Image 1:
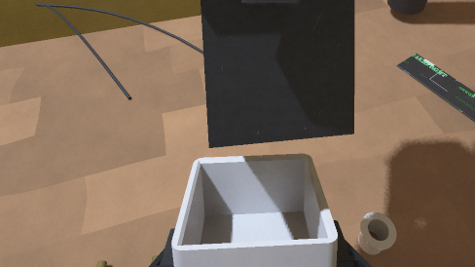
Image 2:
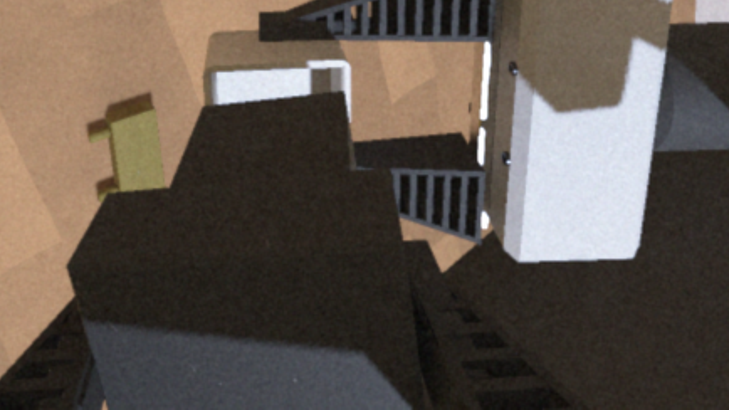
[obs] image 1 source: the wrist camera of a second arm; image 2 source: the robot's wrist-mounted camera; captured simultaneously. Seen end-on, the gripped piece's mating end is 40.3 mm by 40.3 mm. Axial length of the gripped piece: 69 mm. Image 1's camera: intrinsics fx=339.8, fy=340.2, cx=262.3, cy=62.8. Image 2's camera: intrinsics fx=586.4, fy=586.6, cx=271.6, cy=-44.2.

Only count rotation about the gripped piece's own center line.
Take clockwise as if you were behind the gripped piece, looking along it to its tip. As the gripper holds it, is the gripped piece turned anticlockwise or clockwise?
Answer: anticlockwise

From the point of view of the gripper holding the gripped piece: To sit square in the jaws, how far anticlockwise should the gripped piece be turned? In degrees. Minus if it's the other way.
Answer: -8

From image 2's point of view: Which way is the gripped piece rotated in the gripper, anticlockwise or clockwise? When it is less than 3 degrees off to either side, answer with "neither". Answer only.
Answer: anticlockwise
